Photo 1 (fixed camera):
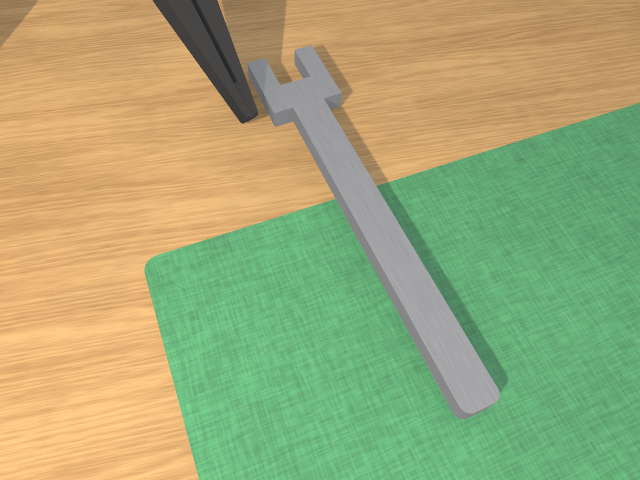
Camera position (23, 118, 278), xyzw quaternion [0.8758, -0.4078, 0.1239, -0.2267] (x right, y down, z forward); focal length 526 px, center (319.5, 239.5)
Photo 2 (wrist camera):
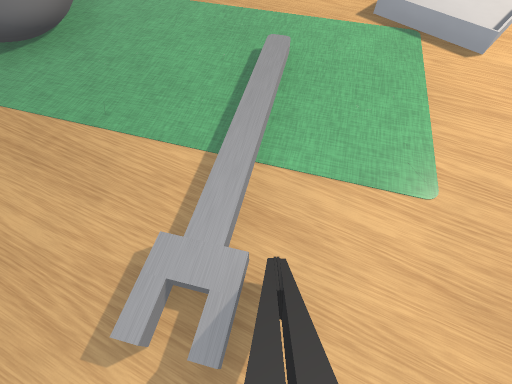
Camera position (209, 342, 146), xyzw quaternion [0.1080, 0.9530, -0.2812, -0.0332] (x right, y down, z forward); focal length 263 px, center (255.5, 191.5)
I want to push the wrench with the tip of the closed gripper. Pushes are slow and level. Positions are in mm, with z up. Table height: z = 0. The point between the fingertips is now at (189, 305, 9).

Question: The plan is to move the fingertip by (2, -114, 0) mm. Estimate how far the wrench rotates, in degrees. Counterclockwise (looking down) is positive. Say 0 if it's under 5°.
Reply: 0

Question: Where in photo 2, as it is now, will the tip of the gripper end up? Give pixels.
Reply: (233, 121)
